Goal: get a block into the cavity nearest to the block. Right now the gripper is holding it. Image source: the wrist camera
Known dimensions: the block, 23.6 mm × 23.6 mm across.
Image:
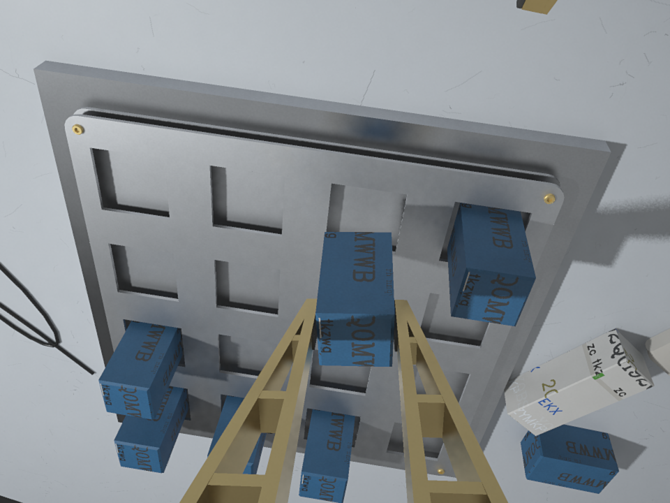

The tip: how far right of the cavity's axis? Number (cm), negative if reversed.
-0.05
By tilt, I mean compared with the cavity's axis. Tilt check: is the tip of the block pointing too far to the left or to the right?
left
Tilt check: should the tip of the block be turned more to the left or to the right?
right
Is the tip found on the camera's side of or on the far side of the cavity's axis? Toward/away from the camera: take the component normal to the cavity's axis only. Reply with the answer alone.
camera's side
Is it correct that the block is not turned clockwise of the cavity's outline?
Yes
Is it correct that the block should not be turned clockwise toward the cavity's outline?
No
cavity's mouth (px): [364, 220]
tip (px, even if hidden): [358, 256]
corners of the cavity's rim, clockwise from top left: [331, 183], [407, 194], [395, 254], [324, 243]
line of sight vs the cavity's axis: 35°
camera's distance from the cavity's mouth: 23.1 cm
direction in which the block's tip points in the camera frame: [0.05, -0.62, 0.78]
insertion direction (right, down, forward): [0.12, -0.62, 0.78]
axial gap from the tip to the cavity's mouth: 2.45 cm
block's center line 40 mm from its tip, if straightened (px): [346, 335]
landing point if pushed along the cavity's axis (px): [363, 218]
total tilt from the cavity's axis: 4°
